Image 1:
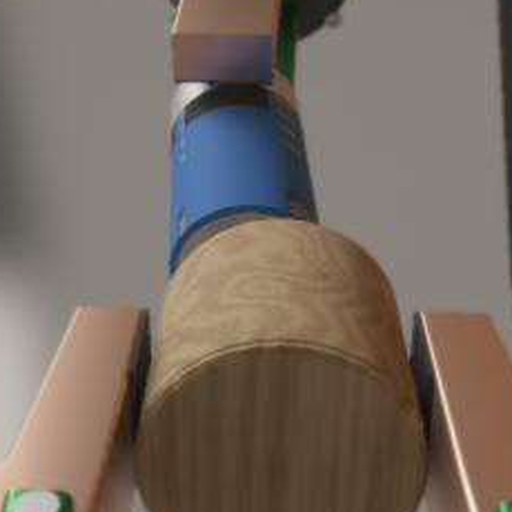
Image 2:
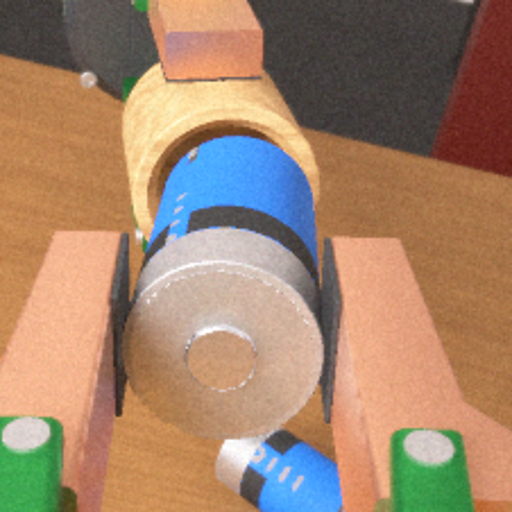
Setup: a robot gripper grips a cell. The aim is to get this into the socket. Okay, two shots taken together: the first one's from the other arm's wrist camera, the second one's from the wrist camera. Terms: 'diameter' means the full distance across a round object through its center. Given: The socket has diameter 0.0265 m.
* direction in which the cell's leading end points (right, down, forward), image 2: [0.10, -0.36, 0.93]
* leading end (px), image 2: (237, 207)
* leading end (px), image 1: (247, 269)
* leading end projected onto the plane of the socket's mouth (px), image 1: (244, 319)
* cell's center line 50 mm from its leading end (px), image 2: (221, 355)
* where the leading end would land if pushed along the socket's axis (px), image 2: (223, 168)
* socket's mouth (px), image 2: (227, 194)

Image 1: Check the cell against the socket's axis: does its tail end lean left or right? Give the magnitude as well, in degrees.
left, 5°

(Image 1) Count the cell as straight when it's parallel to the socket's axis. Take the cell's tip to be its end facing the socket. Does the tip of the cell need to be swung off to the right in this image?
No.
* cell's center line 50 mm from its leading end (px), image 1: (234, 113)
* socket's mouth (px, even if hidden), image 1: (279, 324)

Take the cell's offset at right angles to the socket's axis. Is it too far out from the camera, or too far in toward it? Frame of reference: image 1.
Too far in toward the camera, 1 mm.

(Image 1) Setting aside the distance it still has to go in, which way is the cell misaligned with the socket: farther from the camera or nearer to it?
Nearer

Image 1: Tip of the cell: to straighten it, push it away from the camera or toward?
Toward

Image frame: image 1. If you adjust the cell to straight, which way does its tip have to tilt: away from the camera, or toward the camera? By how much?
Toward the camera, 12 degrees
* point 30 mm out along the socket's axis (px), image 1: (279, 237)
